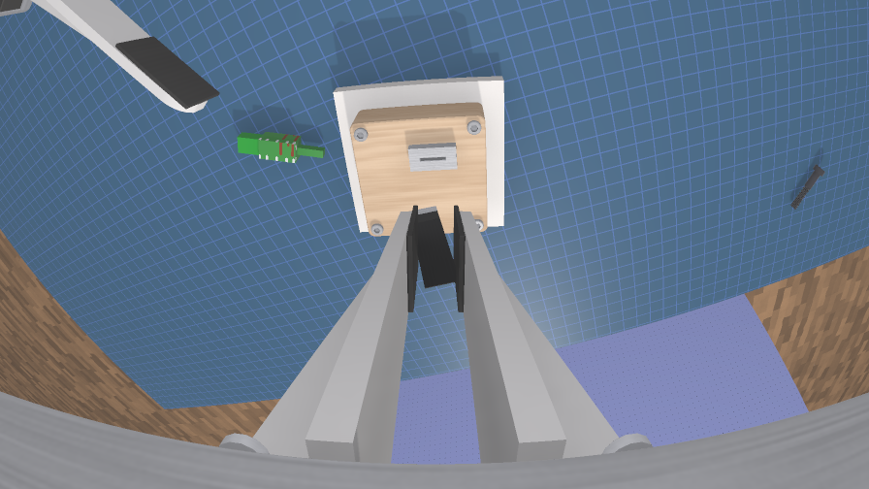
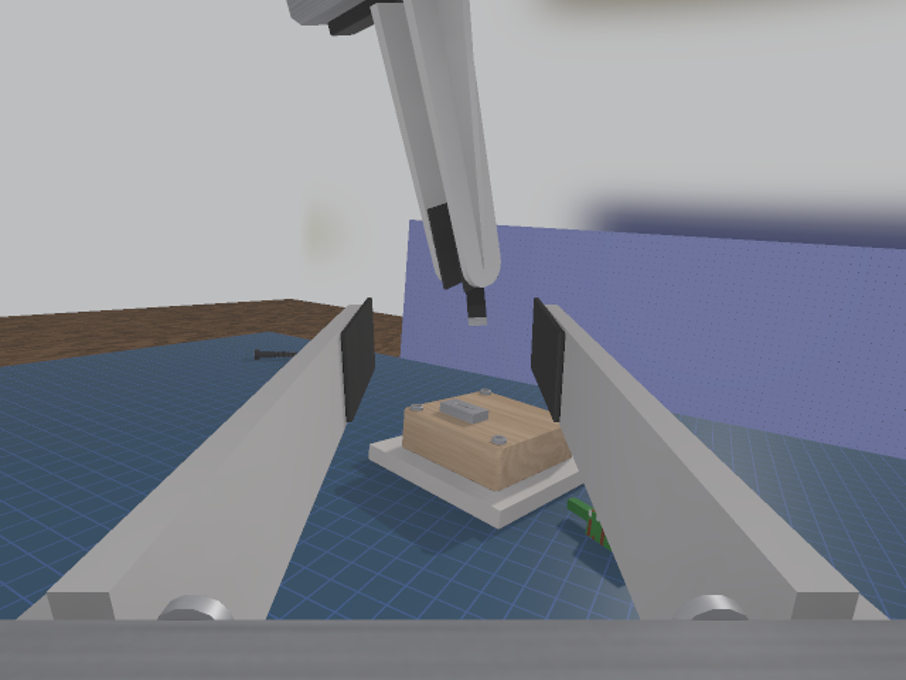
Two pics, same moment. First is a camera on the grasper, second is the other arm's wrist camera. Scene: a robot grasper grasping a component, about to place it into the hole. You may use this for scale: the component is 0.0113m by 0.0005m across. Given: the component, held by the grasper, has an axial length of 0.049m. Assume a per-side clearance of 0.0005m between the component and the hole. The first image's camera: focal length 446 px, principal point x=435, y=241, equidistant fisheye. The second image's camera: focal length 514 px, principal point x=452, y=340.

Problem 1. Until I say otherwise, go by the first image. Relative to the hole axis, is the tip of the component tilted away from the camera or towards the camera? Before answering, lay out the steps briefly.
Tip at x=422, y=209
30 mm back along its center line: x=433, y=250
If it were straight, that would be at x=417, y=255
The difference has a component of 5.5 px towards the camera
At about 2.27 px/mm, that's 5.5 / 2.27 = 2.4 mm
Its tail end leans asin(2.4 / 30) = 5° that way, so its tip points away from the camera
Answer: Away
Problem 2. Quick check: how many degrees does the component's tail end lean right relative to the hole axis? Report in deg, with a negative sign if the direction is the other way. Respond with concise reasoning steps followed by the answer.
Tip at x=422, y=209
30 mm back along its center line: x=433, y=250
If it were straight, that would be at x=417, y=255
The difference has a component of 15.6 px right
At about 2.89 px/mm, that's 15.6 / 2.89 = 5.4 mm
Its tail end leans asin(5.4 / 30) = 10° that way, so its tip points left
Answer: 10
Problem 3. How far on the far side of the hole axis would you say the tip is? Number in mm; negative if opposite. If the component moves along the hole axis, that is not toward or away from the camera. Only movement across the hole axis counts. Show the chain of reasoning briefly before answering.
The first image: tip at x=422, y=209, hole at x=432, y=159
The second image: tip at x=477, y=325, hole at x=464, y=406
Let g be the gap along the axis, d the offset away from the first image's camera, and s the offset to the right in the first image
s ≈ -2.4 mm
In the first image it looks 20.3 mm out along the axis: 0.44 g + 0.9 d + 0.01 s = 20.3
In the second image it looks 40.1 mm out along the axis: 0.96 g + 0.19 d + 0.23 s = 40.1
Solving: g = 41.9 mm, d = 2.1 mm
Answer: 2.1
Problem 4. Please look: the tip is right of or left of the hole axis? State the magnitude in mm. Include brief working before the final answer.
Tip at x=422, y=209, hole at x=432, y=159
Gap along the axis ≈ 42.1 mm
Pushed straight in, it lands at x=427, y=162
Its miss has a component of 5.0 px left
Scale that way ≈ 2.08 px/mm
Offset = 5.0 / 2.08 = 2.4 mm
Answer: Left, 2.4 mm
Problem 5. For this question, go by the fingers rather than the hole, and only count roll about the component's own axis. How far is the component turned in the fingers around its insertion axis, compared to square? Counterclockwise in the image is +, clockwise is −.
8°
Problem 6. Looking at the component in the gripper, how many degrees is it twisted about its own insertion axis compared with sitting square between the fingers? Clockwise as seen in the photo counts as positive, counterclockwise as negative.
-8°
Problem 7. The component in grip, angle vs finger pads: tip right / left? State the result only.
Left
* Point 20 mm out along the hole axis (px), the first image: x=431, y=179
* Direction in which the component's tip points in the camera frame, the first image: [-0.15, -0.54, 0.83]
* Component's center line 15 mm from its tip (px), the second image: x=475, y=295
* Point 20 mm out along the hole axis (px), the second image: x=467, y=368
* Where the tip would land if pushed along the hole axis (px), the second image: x=470, y=407
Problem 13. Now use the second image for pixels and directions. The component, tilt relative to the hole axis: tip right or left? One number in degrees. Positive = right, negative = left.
10
